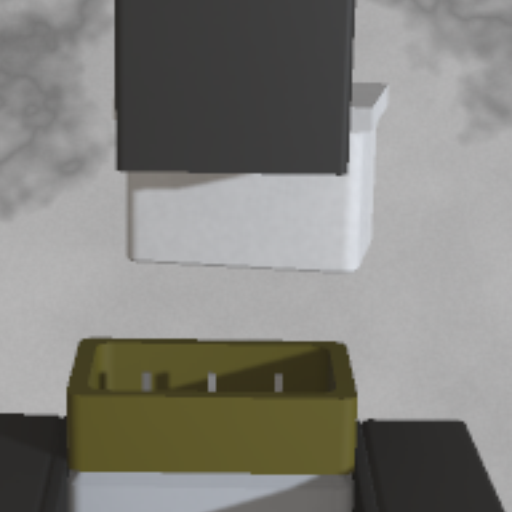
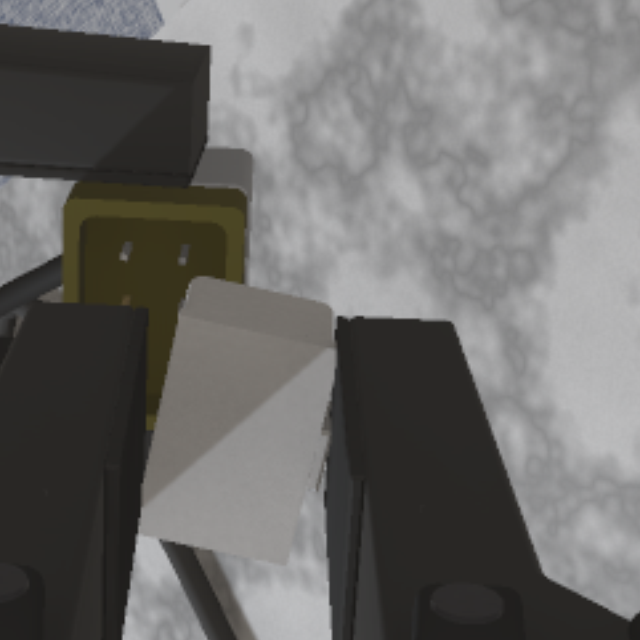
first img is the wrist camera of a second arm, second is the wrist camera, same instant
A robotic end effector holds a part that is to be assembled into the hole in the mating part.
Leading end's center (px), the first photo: (251, 250)
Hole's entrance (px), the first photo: (212, 367)
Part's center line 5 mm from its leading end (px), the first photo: (252, 196)
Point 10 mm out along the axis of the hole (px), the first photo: (214, 256)
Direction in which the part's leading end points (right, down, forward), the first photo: [-0.02, 0.92, 0.38]
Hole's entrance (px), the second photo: (150, 319)
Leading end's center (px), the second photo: (241, 385)
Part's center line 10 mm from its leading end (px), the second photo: (236, 424)
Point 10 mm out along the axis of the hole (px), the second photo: (141, 353)
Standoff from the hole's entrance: 8.3 mm
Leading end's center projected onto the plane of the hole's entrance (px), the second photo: (245, 355)
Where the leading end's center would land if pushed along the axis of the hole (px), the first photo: (249, 338)
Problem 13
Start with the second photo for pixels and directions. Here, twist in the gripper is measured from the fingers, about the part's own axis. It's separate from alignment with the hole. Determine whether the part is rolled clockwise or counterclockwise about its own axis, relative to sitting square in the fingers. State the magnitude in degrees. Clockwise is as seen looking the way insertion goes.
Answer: 10° clockwise
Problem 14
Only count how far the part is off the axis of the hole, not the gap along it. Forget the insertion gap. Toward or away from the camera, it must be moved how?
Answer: Toward the camera
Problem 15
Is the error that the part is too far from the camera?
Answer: Yes
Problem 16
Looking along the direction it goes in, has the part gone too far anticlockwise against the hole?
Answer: No
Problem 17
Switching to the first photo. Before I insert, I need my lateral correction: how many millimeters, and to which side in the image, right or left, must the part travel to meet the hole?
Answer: 3.3 mm, left
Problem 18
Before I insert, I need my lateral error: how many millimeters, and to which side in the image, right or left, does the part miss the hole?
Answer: 3.3 mm, right
